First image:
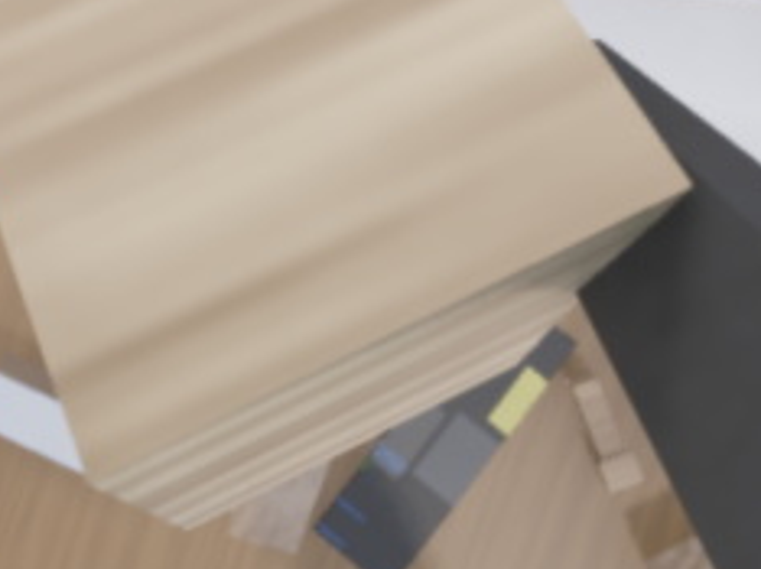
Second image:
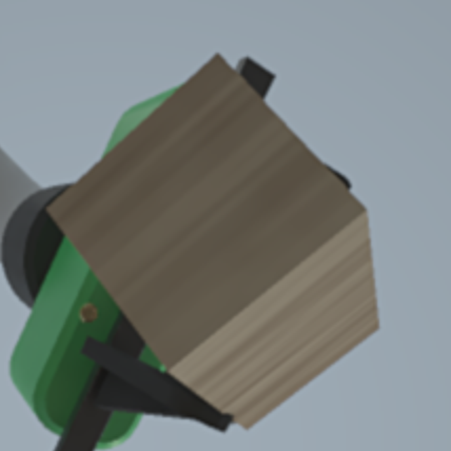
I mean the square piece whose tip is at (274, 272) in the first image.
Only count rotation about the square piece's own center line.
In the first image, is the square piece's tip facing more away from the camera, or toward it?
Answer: away
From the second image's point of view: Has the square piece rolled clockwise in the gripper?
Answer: yes
